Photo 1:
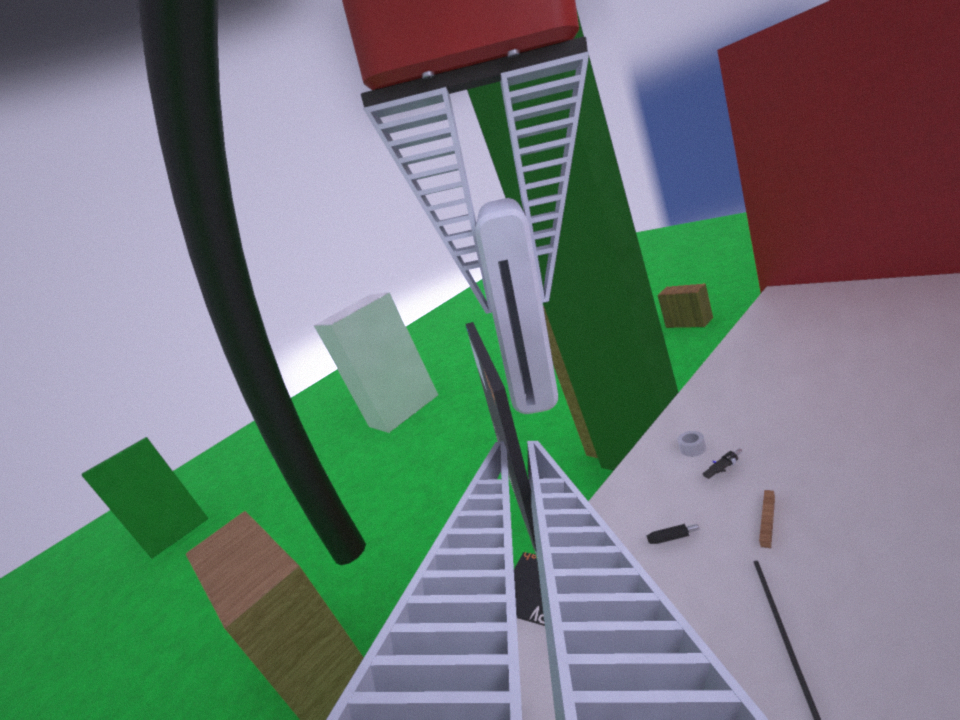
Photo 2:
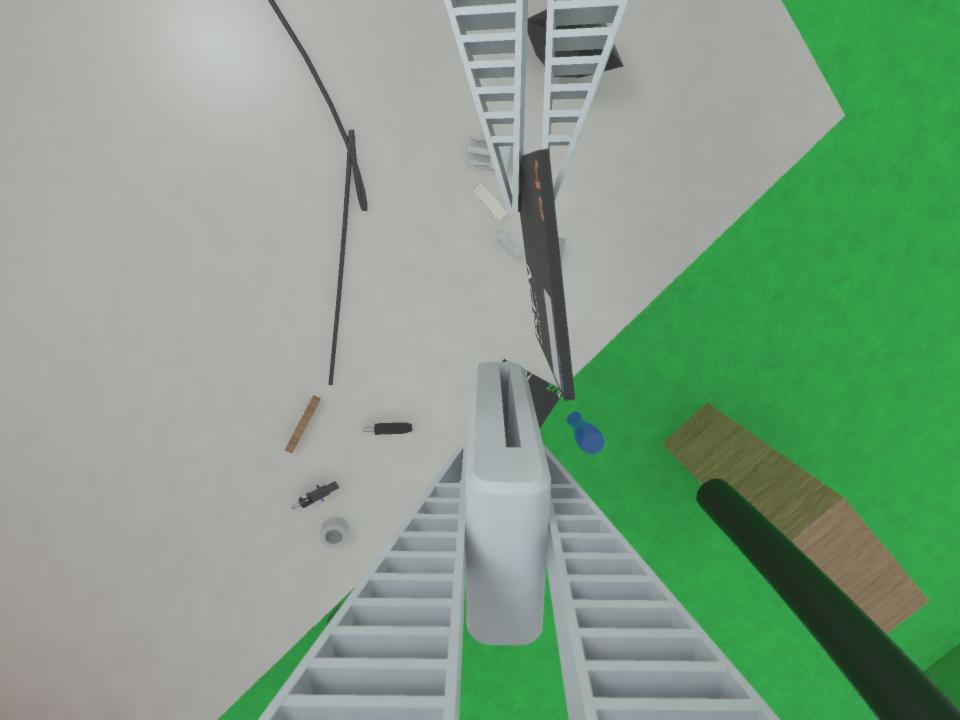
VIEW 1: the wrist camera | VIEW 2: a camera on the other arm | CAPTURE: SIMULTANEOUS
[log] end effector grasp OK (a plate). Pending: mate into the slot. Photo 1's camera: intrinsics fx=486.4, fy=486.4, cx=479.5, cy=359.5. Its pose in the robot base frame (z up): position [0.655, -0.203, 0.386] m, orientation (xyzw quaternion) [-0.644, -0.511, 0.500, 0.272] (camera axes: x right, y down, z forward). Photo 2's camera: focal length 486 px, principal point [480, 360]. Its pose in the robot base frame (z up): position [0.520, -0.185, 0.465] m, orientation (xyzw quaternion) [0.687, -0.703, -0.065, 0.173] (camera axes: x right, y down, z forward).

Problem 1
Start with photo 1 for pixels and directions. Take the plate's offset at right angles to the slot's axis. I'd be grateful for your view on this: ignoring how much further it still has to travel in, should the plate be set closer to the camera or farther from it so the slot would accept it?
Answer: closer

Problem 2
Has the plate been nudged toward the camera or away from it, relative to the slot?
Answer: Away from it

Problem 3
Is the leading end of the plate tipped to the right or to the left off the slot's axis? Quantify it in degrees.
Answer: 9 degrees left

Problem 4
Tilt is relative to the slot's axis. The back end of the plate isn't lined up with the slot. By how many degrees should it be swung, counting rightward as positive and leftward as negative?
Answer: -9°

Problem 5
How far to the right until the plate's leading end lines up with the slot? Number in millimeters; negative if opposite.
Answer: 14.8

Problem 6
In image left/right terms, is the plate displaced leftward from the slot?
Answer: Yes

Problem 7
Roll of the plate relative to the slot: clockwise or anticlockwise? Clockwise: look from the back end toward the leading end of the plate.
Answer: Anticlockwise

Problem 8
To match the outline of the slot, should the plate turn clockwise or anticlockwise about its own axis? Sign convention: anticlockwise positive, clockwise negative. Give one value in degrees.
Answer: -2

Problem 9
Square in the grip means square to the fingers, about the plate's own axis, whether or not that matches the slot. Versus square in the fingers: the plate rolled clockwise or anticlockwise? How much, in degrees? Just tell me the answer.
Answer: 12 degrees anticlockwise

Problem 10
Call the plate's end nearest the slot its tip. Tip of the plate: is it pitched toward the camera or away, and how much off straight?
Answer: Away, 4°

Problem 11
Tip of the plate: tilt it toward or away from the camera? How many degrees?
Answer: Toward, 4°
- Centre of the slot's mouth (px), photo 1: [517, 337]
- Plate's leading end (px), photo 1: [488, 393]
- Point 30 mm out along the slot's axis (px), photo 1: [522, 364]
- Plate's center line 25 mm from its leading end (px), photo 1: [497, 417]
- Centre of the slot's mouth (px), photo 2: [507, 398]
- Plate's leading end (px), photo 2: [552, 362]
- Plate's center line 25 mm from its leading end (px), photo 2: [544, 300]
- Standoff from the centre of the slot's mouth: 5.9 mm
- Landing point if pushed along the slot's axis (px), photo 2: [551, 376]
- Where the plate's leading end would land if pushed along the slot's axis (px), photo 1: [488, 387]
